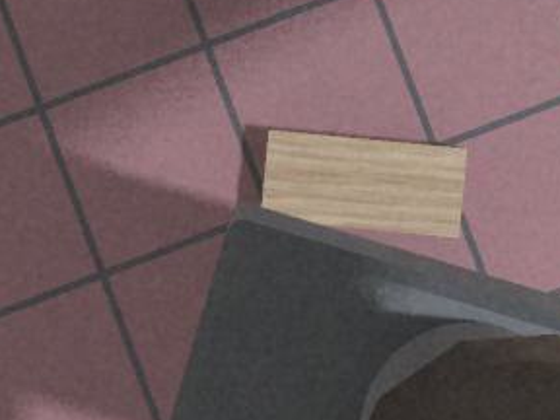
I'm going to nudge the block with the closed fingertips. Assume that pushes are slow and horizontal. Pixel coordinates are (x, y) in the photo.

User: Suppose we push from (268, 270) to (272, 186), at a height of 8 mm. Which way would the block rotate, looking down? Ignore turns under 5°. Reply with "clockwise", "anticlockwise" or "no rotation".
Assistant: clockwise
